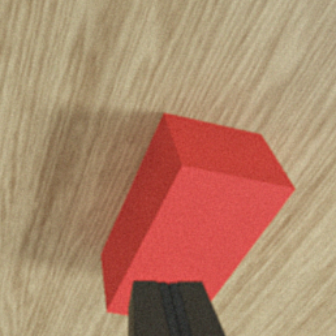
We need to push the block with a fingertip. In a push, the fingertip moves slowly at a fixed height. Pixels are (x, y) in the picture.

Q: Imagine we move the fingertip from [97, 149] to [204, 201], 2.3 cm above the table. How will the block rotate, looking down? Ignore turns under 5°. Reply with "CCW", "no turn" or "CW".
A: CW
